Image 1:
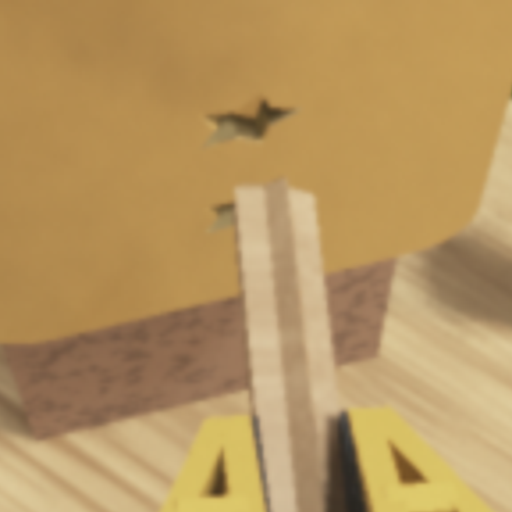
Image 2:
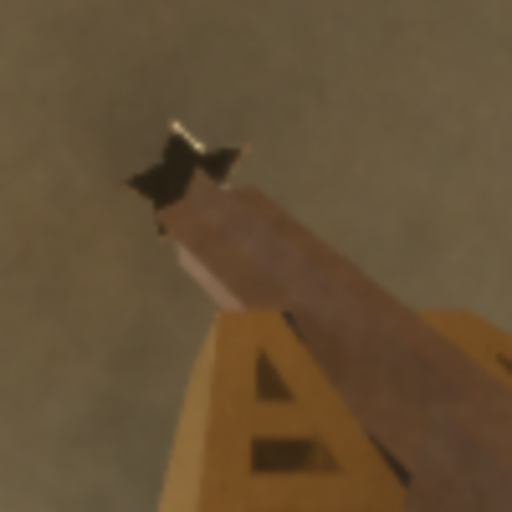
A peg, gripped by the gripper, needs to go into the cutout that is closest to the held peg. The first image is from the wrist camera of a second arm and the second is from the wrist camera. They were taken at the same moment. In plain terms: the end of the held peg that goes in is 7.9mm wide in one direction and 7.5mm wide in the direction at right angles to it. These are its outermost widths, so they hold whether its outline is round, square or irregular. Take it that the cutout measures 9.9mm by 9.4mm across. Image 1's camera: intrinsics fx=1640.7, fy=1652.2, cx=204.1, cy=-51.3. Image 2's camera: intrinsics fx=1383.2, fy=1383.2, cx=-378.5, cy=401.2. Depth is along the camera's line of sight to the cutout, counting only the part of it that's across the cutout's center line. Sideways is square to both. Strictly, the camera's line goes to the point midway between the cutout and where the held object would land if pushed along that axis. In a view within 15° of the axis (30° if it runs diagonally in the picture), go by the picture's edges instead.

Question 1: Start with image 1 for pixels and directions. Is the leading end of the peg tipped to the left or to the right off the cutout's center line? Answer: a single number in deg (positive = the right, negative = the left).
9
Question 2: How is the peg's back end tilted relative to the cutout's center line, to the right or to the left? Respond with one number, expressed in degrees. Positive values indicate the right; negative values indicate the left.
-9
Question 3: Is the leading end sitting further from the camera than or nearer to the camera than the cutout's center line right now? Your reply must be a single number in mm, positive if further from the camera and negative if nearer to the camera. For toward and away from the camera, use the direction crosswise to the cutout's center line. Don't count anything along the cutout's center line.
0
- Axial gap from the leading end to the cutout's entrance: 8 mm
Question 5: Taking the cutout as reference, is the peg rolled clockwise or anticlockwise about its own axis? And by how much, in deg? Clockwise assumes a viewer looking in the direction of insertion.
Clockwise, 3 degrees
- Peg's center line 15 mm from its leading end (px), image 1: (285, 346)
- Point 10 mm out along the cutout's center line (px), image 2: (211, 224)
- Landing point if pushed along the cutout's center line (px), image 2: (183, 182)
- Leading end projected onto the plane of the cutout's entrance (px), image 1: (248, 122)
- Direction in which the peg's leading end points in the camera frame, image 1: [-0.07, -0.83, 0.56]
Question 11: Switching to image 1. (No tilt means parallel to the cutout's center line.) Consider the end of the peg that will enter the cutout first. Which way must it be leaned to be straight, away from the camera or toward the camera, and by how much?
Toward the camera, 2°
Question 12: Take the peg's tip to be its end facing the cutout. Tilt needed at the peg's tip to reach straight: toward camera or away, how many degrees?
Toward, 2°
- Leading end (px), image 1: (268, 192)
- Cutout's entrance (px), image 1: (246, 122)
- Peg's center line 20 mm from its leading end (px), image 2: (313, 314)
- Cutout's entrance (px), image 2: (186, 183)
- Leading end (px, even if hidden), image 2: (201, 212)
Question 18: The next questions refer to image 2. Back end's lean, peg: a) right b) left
a
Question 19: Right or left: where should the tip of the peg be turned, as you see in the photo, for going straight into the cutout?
right
